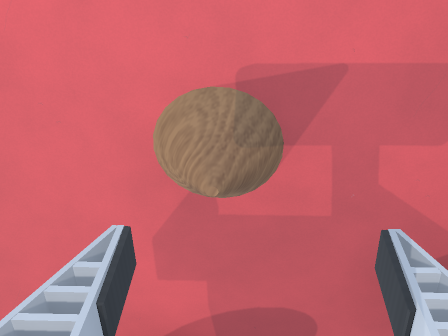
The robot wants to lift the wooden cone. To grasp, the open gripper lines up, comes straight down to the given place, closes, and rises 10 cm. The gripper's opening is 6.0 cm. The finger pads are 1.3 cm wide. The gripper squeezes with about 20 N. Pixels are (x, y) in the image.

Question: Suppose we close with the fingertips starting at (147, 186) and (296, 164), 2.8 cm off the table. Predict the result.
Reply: It slips out of the fingers as they lift.
